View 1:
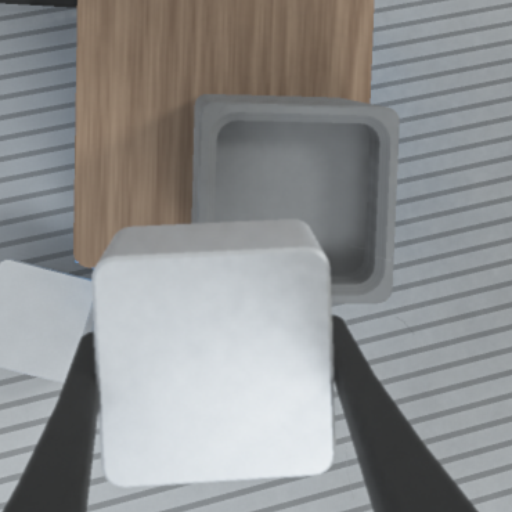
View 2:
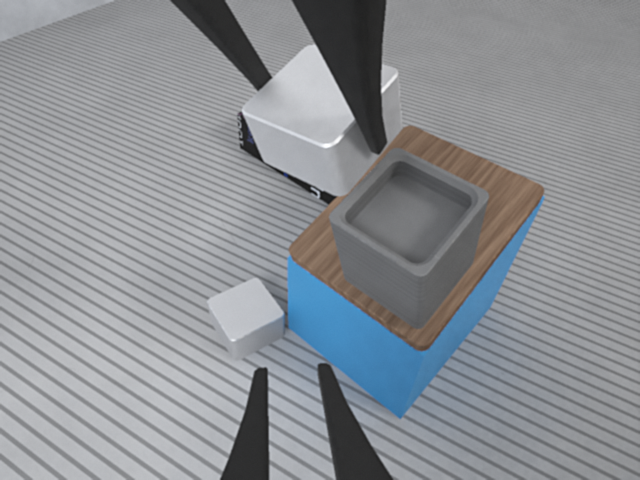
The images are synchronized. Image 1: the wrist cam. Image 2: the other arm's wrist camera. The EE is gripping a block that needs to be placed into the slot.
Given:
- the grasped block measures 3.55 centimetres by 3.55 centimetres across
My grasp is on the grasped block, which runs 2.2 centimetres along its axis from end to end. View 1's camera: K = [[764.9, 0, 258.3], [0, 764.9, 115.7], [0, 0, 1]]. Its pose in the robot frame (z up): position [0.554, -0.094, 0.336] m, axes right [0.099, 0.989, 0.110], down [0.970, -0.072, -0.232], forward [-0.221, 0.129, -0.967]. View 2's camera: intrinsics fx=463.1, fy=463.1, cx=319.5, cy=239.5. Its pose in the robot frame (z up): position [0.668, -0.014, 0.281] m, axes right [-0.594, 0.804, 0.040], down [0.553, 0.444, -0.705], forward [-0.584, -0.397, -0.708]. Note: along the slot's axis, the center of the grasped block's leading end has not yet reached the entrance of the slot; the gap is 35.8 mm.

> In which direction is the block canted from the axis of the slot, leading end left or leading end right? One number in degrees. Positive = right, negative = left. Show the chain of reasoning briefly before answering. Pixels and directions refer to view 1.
Leading end at [216, 320]
20 mm back along its center line: [215, 364]
If it were straight, that would be at [222, 364]
The difference has a component of 6.9 px left
At about 6.59 px/mm, that's 6.9 / 6.59 = 1.0 mm
Its rear end leans asin(1.0 / 20) = 3° that way, so its leading end points right
Answer: 3

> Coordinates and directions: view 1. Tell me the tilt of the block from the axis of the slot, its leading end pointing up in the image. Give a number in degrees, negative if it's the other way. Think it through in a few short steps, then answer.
Leading end at [216, 320]
20 mm back along its center line: [215, 364]
If it were straight, that would be at [222, 364]
The difference has a component of 0.0 px down in the image
At about 6.43 px/mm, that's 0.0 / 6.43 = 0.0 mm
Its rear end leans asin(0.0 / 20) = 0° that way
Answer: 0

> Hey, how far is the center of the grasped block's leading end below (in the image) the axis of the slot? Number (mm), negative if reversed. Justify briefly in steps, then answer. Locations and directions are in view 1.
Leading end at [216, 320], slot at [298, 205]
Gap along the axis ≈ 35.8 mm
Pushed straight in, it lands at [208, 267]
Its miss has a component of 60.2 px down in the image
Scale that way ≈ 4.38 px/mm
Offset = 60.2 / 4.38 = 13.7 mm
Answer: 13.7

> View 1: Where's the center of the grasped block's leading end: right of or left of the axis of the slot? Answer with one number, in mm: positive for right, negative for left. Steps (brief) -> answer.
Leading end at [216, 320], slot at [298, 205]
Gap along the axis ≈ 35.8 mm
Pushed straight in, it lands at [208, 267]
Its miss has a component of 90.3 px left
Scale that way ≈ 4.42 px/mm
Offset = 90.3 / 4.42 = 20.4 mm
Answer: -20.4

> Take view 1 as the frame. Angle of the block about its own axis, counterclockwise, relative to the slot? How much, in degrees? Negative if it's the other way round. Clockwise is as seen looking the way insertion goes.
4
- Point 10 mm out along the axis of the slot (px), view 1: [305, 213]
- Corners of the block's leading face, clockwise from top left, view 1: [114, 230], [308, 220], [314, 408], [123, 419]
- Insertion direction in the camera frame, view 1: [-0.11, -0.07, 0.99]
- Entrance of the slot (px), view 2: [407, 205]
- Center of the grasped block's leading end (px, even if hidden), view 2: [331, 143]
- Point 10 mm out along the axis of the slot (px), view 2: [407, 189]
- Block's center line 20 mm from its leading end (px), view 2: [319, 94]
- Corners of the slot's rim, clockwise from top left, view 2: [397, 154], [477, 195], [419, 265], [339, 215]
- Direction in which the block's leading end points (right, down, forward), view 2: [0.20, 0.55, 0.81]
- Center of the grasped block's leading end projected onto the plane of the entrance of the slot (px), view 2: [344, 206]
